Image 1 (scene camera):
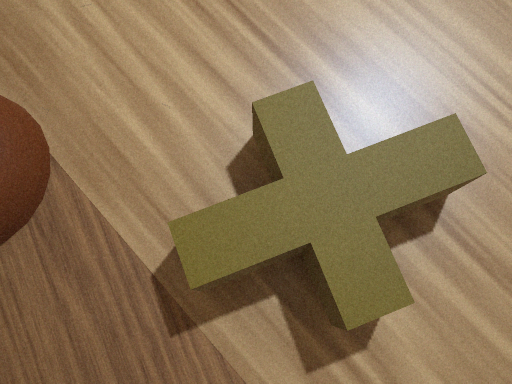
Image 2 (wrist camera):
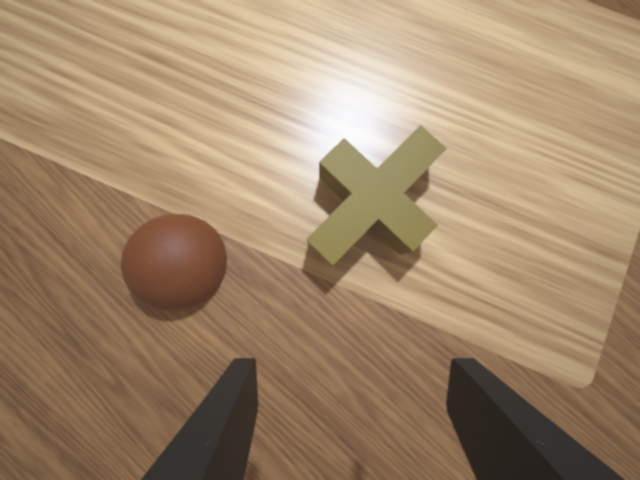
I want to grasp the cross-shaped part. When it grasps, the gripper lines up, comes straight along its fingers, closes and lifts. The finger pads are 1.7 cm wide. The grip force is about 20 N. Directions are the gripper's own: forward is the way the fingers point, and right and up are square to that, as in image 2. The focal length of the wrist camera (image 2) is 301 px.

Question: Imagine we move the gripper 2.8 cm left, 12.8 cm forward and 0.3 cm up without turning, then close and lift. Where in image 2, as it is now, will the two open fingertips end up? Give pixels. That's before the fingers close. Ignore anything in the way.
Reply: [253, 253] and [333, 253]

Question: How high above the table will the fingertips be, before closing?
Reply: 1.5 cm

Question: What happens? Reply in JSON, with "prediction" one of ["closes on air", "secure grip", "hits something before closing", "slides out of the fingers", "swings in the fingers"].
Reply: {"prediction": "hits something before closing"}

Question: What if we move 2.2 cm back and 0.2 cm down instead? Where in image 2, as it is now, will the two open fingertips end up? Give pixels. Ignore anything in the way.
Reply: [238, 456] and [487, 456]
